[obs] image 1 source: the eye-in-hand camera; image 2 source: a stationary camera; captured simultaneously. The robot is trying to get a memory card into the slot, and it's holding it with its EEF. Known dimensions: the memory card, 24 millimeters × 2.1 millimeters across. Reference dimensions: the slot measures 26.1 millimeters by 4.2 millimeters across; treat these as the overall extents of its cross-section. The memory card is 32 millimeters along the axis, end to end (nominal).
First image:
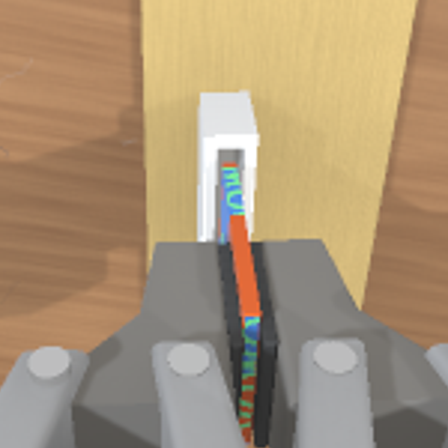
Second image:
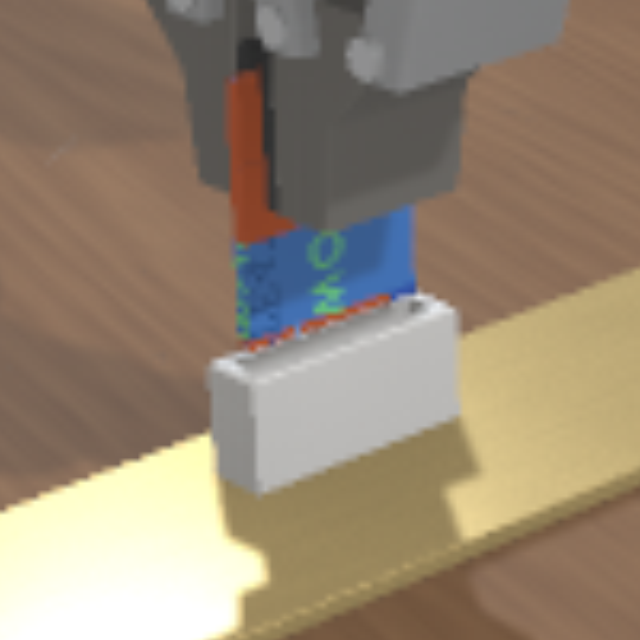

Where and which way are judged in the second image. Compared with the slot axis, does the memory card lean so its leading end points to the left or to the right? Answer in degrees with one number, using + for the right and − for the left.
0
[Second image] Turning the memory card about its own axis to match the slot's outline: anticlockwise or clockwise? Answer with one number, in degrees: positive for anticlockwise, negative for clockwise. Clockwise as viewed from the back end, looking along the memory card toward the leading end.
0
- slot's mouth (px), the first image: (228, 217)
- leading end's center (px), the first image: (226, 226)
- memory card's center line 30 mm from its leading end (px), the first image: (245, 372)
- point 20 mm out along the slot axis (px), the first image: (240, 306)
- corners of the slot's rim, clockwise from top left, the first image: (217, 148), (245, 147), (237, 278), (212, 278)
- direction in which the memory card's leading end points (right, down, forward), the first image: [0.00, -0.57, 0.82]
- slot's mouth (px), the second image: (334, 333)
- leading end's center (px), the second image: (328, 320)
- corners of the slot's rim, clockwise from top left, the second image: (231, 362), (409, 296), (433, 306), (255, 373)
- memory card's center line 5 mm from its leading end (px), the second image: (326, 279)
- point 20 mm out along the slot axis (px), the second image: (327, 169)
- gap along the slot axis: 2 mm
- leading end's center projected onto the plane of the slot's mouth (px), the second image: (329, 334)
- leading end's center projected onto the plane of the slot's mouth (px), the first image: (225, 219)
